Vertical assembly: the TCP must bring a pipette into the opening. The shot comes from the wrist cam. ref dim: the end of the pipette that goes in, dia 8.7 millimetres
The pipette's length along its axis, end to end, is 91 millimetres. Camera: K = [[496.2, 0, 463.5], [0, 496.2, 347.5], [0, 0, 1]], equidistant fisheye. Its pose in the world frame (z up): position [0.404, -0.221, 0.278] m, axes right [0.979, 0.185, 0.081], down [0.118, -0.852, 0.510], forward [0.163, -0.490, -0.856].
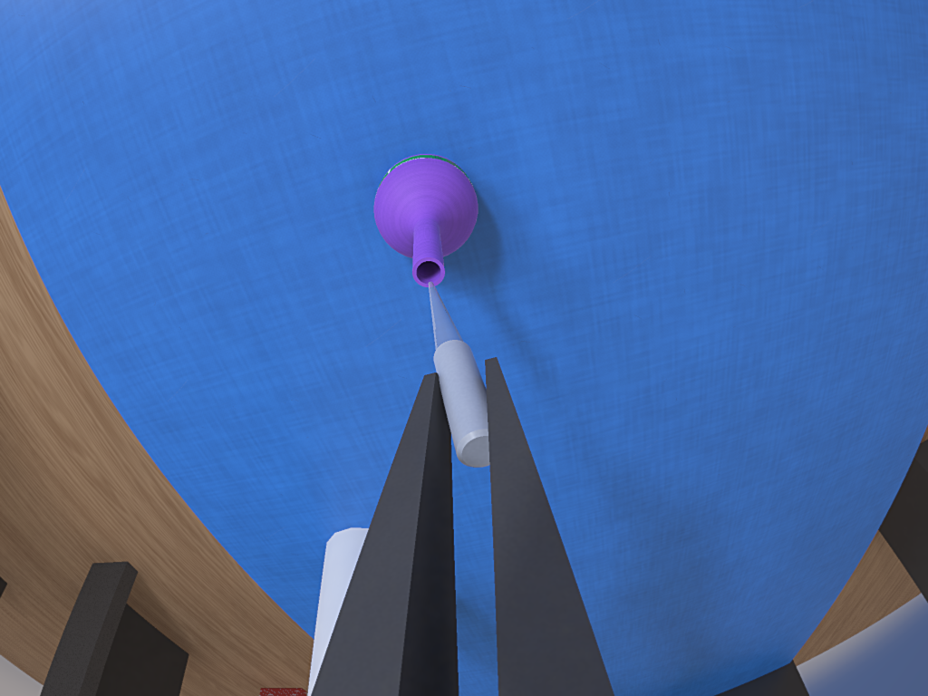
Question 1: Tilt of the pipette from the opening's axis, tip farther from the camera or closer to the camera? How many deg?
Farther, 1 degree
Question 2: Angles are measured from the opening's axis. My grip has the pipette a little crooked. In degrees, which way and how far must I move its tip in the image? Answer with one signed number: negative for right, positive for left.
-5°
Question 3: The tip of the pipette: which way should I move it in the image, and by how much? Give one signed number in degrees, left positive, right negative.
-5°
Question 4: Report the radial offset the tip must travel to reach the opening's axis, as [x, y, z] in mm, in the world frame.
[-1.1, 2.5, 0.0]
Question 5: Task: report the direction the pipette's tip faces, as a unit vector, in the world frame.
[-0.09, -0.04, -1.00]
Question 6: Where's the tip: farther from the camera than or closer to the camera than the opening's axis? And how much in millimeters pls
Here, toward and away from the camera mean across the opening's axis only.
Farther, 3 mm
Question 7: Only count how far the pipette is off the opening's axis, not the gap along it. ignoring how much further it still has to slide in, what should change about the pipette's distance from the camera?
make it closer
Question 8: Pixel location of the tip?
[430, 283]
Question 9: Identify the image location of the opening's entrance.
[428, 272]
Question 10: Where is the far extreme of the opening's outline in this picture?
[429, 283]
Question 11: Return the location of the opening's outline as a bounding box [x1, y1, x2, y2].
[416, 260, 441, 283]
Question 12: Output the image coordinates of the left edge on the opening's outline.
[416, 273]
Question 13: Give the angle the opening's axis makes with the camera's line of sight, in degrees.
22 degrees
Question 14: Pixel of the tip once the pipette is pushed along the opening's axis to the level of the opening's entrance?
[430, 279]
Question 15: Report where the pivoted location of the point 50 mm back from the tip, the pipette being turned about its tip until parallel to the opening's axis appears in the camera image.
[434, 356]
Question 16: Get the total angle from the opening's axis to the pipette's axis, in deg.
5 degrees
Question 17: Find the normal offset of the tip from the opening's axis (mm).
3 mm
